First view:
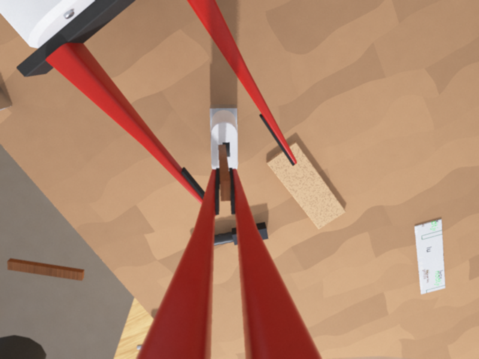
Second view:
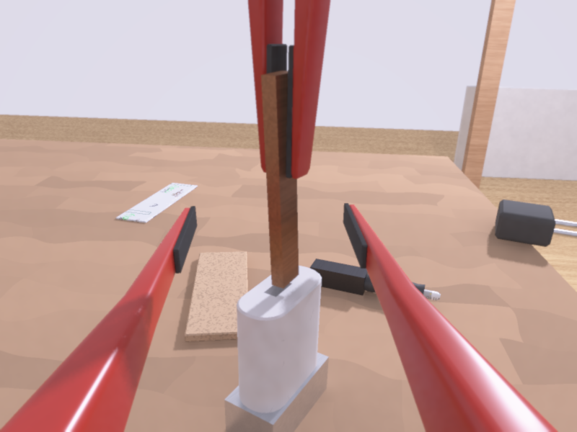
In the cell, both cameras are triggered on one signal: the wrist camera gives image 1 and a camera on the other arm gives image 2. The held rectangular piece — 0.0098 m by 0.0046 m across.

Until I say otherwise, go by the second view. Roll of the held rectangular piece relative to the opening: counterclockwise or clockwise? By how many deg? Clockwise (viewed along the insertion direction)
0 degrees
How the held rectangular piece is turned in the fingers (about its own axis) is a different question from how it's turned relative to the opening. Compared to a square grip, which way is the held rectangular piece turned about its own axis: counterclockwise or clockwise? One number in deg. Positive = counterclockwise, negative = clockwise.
0
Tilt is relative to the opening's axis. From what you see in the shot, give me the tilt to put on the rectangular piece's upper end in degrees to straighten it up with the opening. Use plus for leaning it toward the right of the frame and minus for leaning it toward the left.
3°
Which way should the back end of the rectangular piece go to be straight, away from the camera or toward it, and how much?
Away from the camera, 2 degrees.
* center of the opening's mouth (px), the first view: [226, 149]
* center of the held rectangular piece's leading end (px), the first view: [222, 152]
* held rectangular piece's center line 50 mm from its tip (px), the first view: [224, 179]
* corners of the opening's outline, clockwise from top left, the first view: [222, 142], [229, 142], [230, 157], [222, 157]
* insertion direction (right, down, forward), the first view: [-0.05, -0.39, 0.92]
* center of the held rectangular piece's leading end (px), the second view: [285, 279]
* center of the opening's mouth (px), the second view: [278, 287]
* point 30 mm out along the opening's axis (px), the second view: [279, 205]
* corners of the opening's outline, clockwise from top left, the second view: [263, 292], [280, 279], [292, 283], [276, 296]
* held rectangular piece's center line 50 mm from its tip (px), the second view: [280, 130]
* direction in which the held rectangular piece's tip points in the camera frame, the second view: [0.02, 0.91, 0.42]
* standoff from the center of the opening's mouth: 4.0 mm
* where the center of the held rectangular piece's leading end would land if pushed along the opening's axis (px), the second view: [285, 290]
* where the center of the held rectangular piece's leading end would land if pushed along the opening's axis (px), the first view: [222, 150]
